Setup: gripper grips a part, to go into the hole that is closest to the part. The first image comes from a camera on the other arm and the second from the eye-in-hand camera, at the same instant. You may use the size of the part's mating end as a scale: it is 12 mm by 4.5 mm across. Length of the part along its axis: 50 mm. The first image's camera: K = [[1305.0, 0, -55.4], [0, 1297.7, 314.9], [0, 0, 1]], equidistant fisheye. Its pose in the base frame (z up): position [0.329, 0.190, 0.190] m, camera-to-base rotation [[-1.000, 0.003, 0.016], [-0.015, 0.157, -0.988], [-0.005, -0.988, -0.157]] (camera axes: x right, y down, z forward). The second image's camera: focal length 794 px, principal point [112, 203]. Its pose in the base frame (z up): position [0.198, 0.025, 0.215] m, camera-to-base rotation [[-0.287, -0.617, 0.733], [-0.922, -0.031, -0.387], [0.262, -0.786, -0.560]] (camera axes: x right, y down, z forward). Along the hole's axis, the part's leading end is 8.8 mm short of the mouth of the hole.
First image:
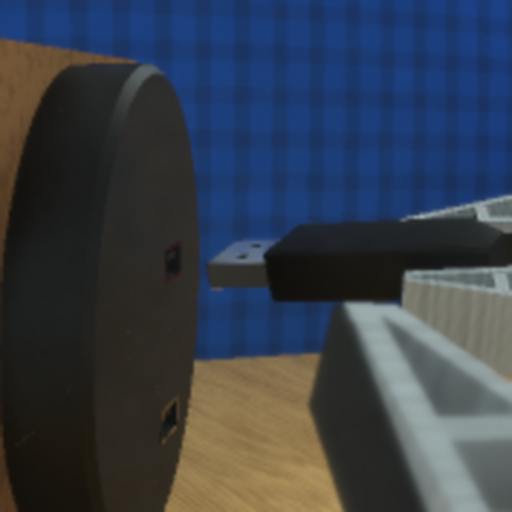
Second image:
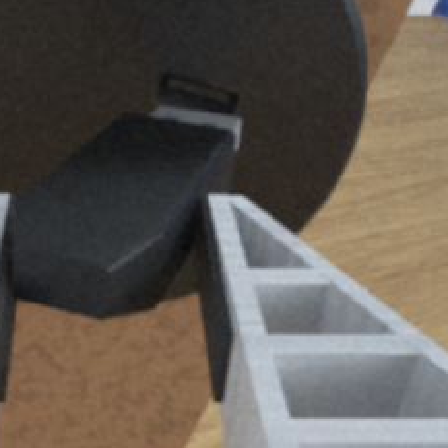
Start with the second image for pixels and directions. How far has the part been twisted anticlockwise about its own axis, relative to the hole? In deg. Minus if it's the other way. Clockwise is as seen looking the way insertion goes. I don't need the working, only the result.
+14

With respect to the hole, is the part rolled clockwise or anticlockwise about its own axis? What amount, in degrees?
14 degrees anticlockwise

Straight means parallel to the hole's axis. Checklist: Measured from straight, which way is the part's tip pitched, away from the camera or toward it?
The tip is pitched 13° away from the camera.

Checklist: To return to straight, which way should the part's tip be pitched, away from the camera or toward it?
The tip should be pitched 13° toward the camera.

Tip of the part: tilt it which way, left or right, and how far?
16° to the left

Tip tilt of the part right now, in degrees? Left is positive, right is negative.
-16°

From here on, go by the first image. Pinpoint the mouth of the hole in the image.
[173, 261]

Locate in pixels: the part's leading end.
[223, 264]

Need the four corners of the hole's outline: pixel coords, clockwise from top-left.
[166, 251], [180, 244], [179, 271], [165, 279]

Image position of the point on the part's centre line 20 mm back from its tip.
[328, 261]

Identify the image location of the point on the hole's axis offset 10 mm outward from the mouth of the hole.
[229, 264]

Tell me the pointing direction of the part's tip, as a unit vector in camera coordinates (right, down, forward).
[-0.75, 0.00, 0.66]

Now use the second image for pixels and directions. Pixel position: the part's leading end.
[199, 126]

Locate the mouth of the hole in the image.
[196, 97]

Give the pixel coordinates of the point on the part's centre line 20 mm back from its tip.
[157, 173]

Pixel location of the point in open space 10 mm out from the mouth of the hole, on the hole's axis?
[199, 129]

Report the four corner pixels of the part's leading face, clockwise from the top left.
[160, 104], [242, 117], [238, 148], [157, 134]

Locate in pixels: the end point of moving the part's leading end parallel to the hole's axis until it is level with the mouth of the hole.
[197, 98]

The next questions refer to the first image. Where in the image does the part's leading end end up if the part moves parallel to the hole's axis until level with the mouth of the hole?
[173, 262]
